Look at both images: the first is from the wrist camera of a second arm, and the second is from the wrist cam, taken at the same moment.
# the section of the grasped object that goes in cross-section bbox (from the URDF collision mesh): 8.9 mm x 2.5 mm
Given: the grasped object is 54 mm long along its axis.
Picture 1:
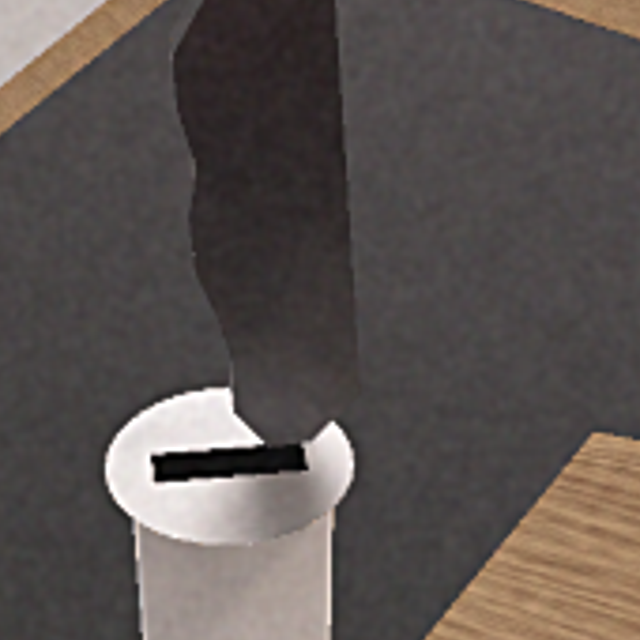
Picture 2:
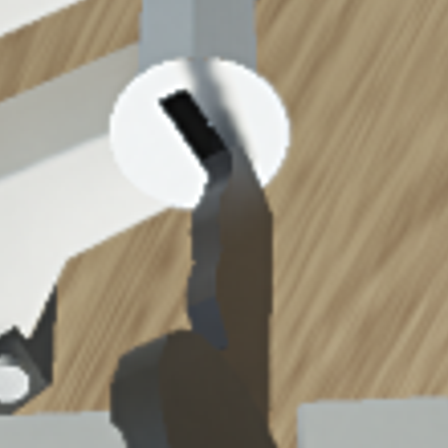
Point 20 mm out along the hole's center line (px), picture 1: (220, 169)
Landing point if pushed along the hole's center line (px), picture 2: (236, 159)
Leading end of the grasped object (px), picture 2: (236, 164)
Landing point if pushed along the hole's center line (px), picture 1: (287, 441)
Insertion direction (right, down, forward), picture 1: [0.06, 0.77, 0.64]
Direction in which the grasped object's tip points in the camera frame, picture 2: [0.07, -0.49, 0.87]
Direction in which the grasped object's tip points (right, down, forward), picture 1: [0.14, 0.76, 0.64]
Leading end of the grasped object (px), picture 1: (287, 431)
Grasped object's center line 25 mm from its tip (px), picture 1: (249, 53)
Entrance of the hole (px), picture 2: (198, 134)
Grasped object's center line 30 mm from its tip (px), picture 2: (224, 374)

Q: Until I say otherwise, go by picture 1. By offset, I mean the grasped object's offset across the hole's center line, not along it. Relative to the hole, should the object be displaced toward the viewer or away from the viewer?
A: Toward the viewer

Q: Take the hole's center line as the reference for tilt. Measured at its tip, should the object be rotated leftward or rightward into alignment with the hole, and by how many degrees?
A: Leftward, 4°
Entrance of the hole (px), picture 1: (228, 462)

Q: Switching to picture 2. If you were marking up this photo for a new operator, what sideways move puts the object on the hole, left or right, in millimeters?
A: Left, 3.2 mm

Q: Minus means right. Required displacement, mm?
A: 3.2 mm
